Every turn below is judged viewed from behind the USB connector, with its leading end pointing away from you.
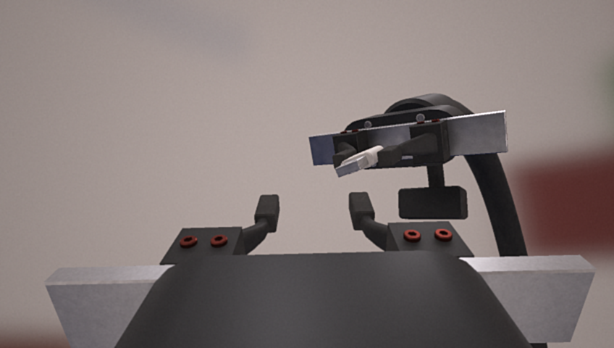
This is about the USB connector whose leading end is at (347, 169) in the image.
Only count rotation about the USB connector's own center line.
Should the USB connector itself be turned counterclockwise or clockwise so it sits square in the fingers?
counterclockwise

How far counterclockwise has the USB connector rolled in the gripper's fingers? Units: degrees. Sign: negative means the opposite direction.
-16
